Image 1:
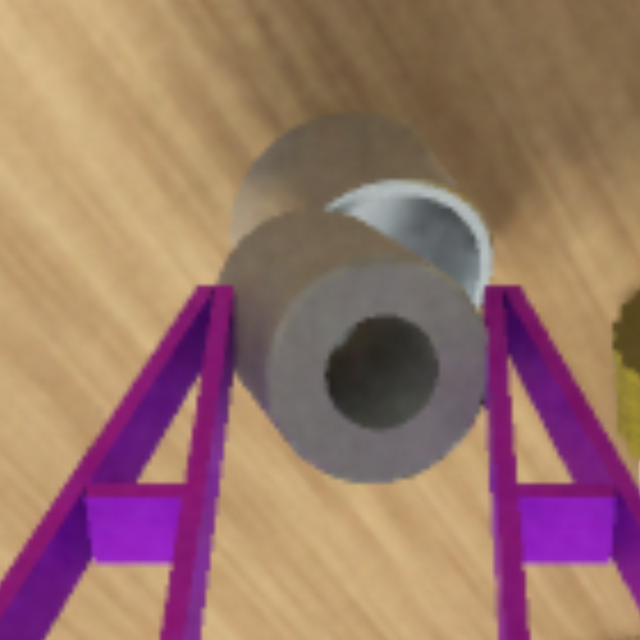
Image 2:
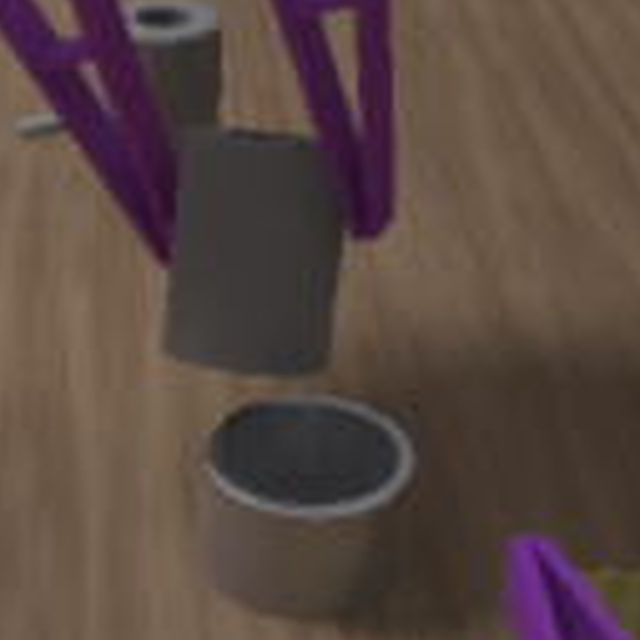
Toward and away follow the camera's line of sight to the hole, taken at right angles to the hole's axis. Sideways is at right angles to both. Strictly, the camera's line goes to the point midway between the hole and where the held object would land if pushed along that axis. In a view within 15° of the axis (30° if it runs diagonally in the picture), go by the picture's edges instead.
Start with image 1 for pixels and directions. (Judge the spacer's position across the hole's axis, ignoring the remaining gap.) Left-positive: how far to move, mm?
-8 mm

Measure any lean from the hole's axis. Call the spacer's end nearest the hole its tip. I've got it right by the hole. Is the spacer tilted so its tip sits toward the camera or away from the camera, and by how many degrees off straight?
Tip away from the camera, 21°

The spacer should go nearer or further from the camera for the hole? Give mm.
Further, 9 mm.

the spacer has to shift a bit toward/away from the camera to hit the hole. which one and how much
away, 9 mm

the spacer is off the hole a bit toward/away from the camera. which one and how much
toward, 9 mm
